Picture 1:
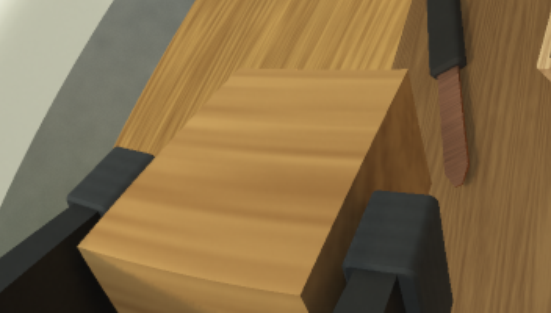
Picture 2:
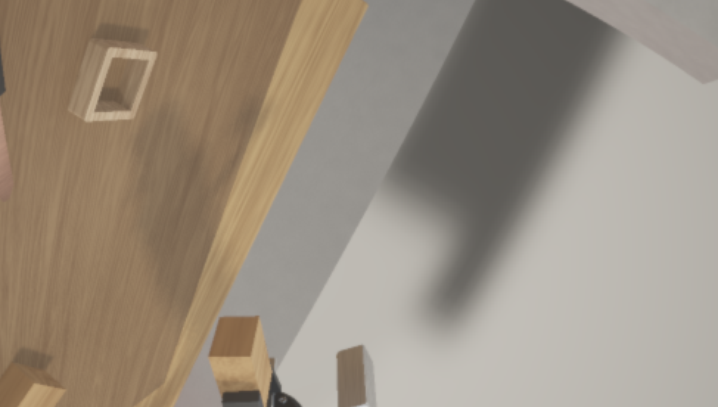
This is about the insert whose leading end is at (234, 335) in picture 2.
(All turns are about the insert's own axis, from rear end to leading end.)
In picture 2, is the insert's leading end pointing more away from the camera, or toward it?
Toward
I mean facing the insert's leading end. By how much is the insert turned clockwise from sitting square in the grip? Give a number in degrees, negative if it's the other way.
4
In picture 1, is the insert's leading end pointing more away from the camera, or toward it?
Away
